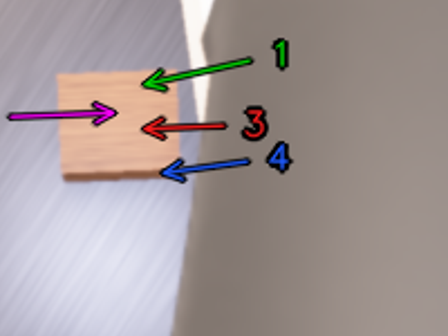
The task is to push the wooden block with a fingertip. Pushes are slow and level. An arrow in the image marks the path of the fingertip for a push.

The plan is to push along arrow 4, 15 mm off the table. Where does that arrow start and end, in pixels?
From [247, 161] to [164, 173]

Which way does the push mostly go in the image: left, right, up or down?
left

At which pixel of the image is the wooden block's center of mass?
[118, 128]

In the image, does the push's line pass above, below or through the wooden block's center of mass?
Below it

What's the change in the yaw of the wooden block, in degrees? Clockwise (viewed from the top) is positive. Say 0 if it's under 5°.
9
